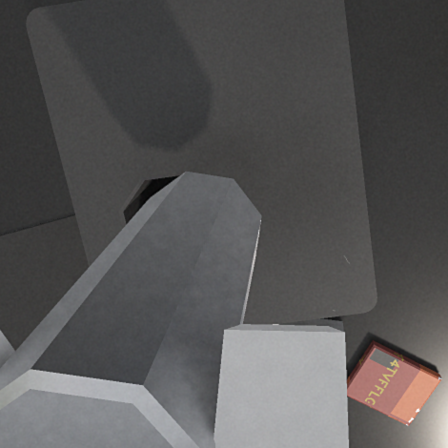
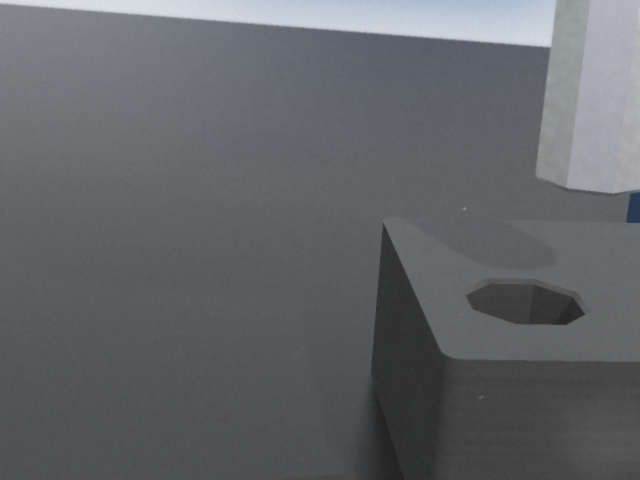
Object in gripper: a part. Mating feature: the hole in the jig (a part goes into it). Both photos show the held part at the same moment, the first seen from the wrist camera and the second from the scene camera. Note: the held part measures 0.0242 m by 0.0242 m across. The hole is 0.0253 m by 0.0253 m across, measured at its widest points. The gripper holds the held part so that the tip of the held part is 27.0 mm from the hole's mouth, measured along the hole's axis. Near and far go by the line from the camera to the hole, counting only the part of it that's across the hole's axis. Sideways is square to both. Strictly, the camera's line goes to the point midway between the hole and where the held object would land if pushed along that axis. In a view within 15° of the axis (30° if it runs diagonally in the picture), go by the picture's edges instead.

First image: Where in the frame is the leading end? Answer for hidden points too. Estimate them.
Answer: [204, 227]
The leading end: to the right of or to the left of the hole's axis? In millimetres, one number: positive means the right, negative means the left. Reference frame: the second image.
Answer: 11
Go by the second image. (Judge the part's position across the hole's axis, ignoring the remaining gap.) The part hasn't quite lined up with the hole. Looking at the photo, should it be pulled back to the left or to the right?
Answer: It should be pulled back to the left.
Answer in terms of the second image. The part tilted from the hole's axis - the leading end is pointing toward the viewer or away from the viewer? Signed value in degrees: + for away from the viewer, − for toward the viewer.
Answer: 0.0
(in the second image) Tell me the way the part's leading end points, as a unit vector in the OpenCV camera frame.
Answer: [-0.06, 0.94, 0.33]
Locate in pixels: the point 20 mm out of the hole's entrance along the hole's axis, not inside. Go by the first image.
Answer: [157, 250]
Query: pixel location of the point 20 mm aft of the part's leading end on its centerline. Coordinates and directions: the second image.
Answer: [601, 93]
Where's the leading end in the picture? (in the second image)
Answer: [589, 180]
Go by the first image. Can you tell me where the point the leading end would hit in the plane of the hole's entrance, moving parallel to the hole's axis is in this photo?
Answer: [219, 196]
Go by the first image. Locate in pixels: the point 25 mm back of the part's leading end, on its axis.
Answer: [184, 268]
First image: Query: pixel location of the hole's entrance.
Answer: [173, 225]
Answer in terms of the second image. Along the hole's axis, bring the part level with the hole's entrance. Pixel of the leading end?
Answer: [574, 291]
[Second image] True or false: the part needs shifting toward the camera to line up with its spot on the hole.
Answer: True
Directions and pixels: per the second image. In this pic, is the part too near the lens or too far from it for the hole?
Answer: Too far
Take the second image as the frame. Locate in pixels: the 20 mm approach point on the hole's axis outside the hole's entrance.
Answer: [535, 217]
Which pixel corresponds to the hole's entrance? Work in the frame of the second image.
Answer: [525, 300]
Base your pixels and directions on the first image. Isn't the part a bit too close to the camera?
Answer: Yes
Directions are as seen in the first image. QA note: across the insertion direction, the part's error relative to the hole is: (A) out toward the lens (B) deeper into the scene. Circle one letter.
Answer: A
